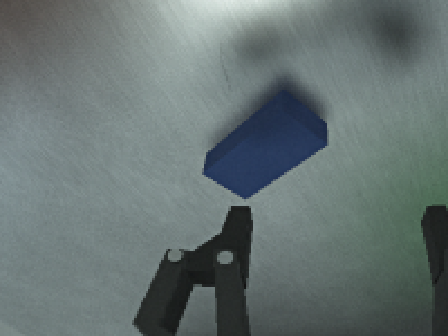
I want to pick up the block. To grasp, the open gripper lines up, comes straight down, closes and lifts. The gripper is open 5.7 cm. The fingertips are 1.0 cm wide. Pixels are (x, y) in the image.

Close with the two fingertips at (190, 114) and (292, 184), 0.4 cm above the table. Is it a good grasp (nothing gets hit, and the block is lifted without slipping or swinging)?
Yes
